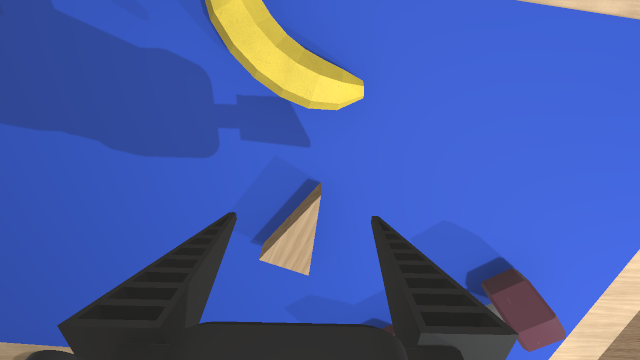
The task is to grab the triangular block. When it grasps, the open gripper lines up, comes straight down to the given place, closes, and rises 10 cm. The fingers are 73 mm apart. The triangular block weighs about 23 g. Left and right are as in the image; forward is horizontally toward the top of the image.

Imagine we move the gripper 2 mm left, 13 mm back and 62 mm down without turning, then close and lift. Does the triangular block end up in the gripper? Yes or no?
No
